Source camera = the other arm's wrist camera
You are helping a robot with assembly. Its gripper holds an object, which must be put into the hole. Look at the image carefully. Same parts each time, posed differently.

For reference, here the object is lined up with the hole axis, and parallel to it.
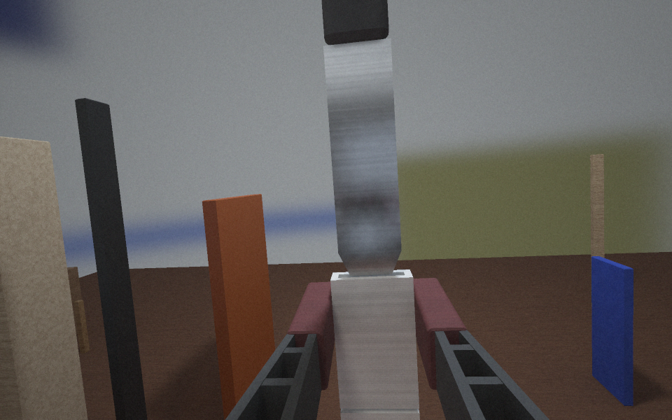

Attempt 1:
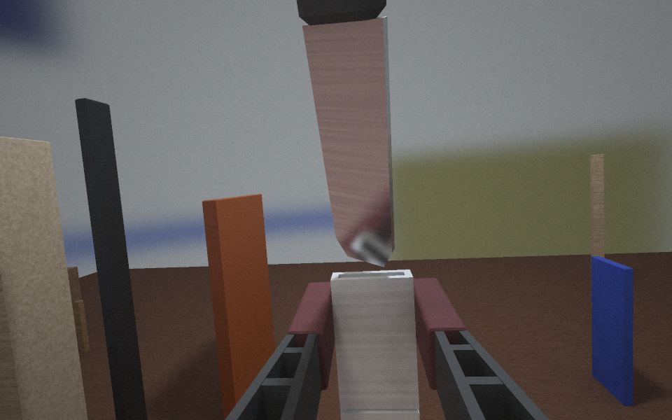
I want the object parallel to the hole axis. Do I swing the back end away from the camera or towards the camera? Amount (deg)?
Away, 28°

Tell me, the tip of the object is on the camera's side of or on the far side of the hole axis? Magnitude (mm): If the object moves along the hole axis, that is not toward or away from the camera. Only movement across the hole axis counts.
Far side, 5.3 mm

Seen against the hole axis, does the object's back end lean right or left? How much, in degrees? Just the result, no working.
Left, 1°
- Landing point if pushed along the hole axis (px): (366, 270)

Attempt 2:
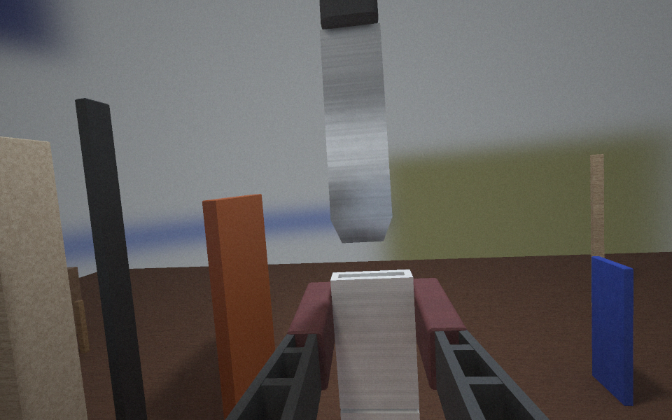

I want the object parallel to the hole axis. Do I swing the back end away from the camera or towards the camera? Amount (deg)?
Towards, 8°

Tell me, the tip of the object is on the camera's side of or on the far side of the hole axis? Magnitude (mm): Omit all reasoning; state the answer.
Far side, 2.3 mm
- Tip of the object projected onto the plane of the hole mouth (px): (364, 272)
